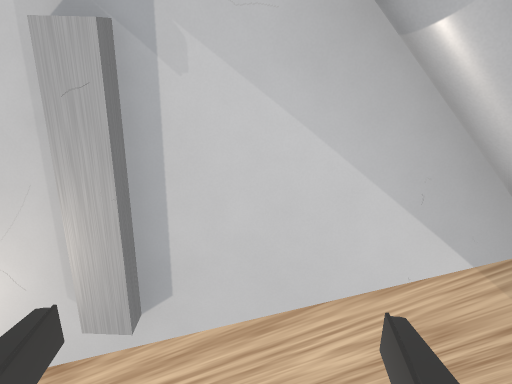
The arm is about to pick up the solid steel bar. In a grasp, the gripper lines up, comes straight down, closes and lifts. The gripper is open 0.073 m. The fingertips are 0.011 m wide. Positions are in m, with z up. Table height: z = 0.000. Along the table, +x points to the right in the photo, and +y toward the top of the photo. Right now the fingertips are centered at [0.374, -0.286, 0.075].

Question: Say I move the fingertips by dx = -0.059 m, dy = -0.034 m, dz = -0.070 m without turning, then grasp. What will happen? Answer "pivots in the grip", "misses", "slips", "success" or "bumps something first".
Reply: success

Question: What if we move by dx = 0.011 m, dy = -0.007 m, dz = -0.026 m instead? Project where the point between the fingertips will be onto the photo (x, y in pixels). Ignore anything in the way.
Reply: [269, 288]

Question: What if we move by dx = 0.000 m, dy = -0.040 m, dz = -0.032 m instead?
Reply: [234, 356]

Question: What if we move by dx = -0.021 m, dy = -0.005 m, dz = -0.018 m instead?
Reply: [150, 294]
